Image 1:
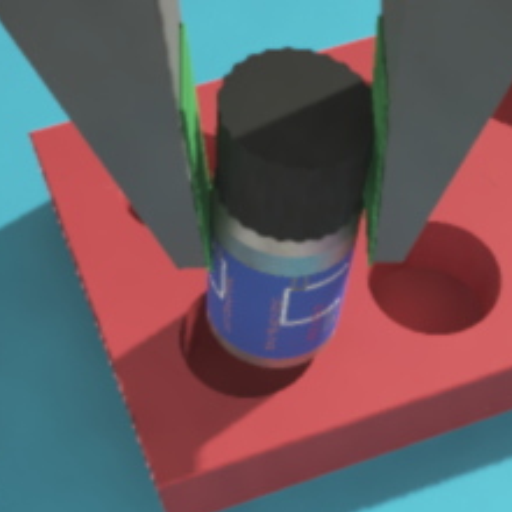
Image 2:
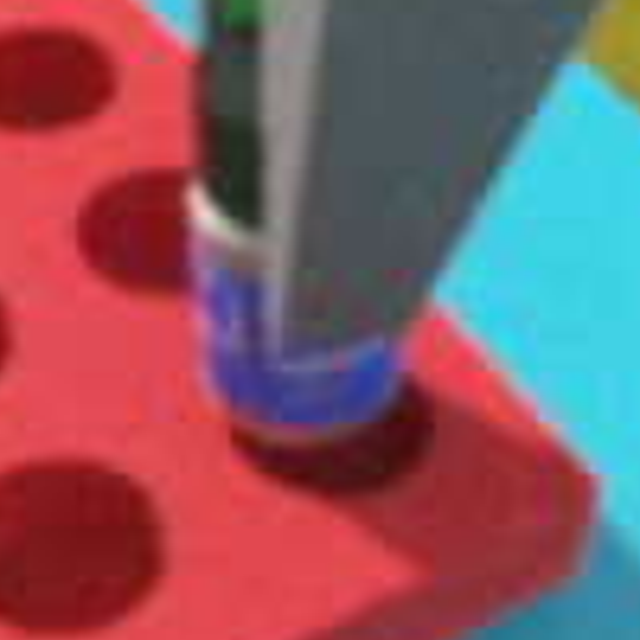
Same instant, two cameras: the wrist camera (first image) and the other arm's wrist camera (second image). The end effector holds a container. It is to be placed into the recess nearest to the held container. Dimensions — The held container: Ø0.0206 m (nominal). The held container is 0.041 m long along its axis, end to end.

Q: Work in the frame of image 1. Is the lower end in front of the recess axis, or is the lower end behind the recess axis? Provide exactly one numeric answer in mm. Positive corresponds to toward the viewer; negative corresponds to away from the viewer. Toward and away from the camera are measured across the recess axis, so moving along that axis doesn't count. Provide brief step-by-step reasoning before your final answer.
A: Image 1: lower end at (271, 320), recess at (248, 336)
Image 2: lower end at (301, 386), recess at (329, 415)
Let g be the gap along the axis, d the offset away from image 1's camera, and s the offset to the right in image 1
s ≈ 3.7 mm
In image 1 it looks 2.3 mm out along the axis: 0.54 g + 0.84 d - 0.02 s = 2.3
In image 2 it looks 2.7 mm out along the axis: 0.65 g - 0.28 d + 0.71 s = 2.7
Solving: g = 1.0 mm, d = 2.2 mm
=> -2.2
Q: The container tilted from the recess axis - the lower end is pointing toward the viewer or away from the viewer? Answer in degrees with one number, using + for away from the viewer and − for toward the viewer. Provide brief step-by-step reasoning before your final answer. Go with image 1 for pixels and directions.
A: If it were straight, the container would be seen about 34° from end-on
It's seen about 38° from end-on
Its top leans 38 - 34 = 4° away from the viewer, so its lower end points toward the viewer
=> -4
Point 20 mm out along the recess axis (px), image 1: (243, 255)
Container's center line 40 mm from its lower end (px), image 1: (298, 110)
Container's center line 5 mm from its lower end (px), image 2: (300, 352)
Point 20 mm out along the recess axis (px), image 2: (346, 283)
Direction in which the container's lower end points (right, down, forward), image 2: [0.08, 0.63, 0.77]
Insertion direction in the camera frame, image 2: [0.01, 0.57, 0.82]
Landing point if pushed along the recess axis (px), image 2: (300, 392)
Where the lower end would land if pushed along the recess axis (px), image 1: (271, 324)
